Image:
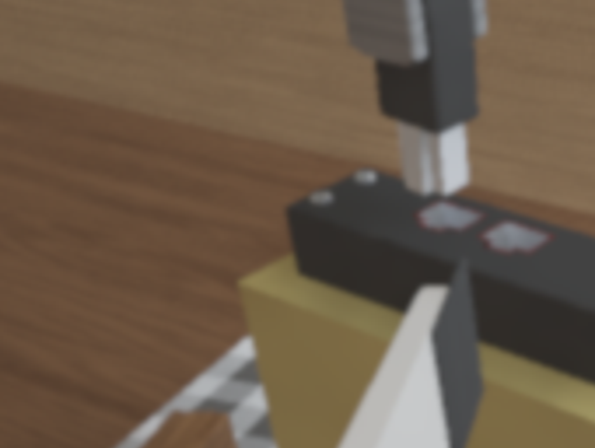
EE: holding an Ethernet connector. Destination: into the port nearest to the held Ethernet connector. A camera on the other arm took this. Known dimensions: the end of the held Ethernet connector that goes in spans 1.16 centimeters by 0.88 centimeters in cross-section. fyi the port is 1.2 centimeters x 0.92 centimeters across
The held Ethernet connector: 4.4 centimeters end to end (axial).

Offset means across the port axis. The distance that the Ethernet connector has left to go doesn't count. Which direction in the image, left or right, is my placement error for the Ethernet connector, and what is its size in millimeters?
Left, 2.1 mm
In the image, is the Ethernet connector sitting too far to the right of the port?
No
